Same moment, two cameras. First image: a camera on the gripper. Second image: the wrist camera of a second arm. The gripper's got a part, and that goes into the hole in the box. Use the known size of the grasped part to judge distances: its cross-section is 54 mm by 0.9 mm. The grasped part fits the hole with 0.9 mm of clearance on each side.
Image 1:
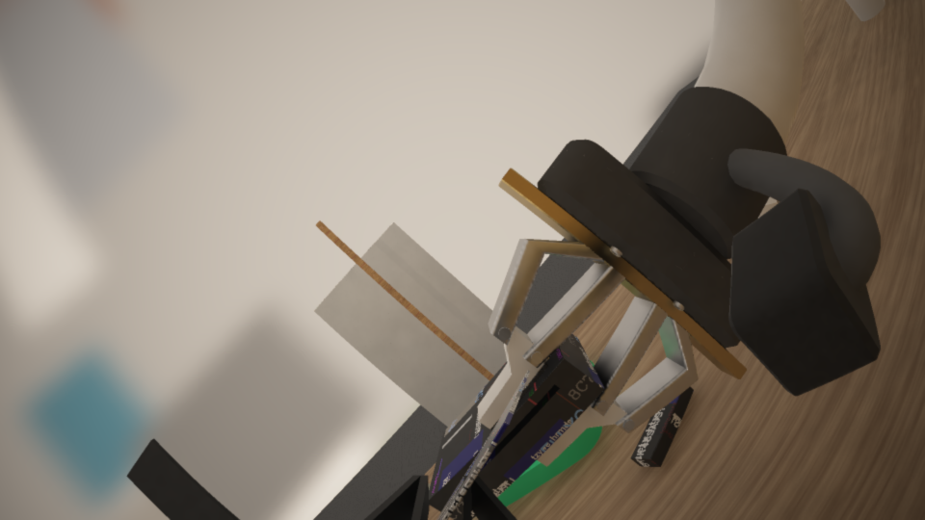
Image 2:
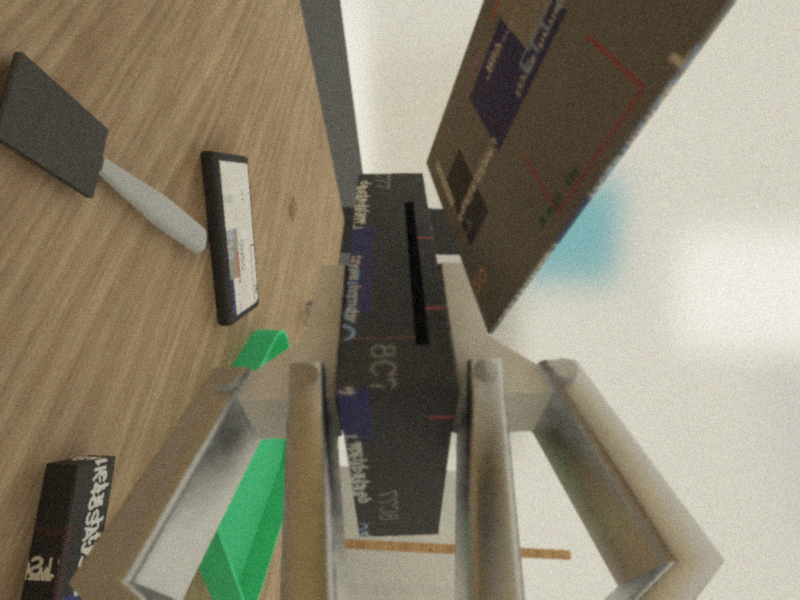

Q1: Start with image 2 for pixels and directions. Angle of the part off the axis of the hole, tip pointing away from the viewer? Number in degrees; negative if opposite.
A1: 8
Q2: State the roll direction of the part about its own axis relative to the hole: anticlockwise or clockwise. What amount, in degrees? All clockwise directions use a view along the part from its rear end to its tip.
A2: Anticlockwise, 10°
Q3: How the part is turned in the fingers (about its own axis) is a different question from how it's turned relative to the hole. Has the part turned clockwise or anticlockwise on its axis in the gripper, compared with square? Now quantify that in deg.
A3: Clockwise, 30°
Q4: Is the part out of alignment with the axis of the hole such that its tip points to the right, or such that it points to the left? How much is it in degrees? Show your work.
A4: Tip at [453, 234]
30 mm back along its center line: [514, 105]
If it were straight, that would be at [466, 89]
The difference has a component of 48.0 px to the right
At about 5.78 px/mm, that's 48.0 / 5.78 = 8.3 mm
Its rear end leans asin(8.3 / 30) = 16° that way, so its tip points to the left
So: Left, 16°
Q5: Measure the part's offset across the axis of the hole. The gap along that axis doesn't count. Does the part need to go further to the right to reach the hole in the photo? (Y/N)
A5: N
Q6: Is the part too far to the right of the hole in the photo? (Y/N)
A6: Y
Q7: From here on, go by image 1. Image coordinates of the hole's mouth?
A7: [508, 438]
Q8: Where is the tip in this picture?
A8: [491, 434]
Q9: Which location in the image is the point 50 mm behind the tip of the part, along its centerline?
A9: [465, 480]
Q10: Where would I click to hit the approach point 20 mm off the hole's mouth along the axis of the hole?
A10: [508, 468]
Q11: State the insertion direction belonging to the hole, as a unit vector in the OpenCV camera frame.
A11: [0.08, -0.14, 0.99]
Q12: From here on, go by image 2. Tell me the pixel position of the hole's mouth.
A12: [414, 258]
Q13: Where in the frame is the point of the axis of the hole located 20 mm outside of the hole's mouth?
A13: [416, 177]
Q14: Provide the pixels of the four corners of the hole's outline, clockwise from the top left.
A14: [404, 201], [413, 201], [429, 345], [415, 345]
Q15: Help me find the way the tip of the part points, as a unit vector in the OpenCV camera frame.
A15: [-0.26, 0.63, 0.73]
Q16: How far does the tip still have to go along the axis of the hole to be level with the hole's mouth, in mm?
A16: 6.7 mm
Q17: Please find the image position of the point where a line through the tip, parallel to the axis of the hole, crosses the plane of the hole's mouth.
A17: [451, 259]
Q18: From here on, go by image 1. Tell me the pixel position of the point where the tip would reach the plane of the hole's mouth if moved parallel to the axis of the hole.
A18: [491, 425]
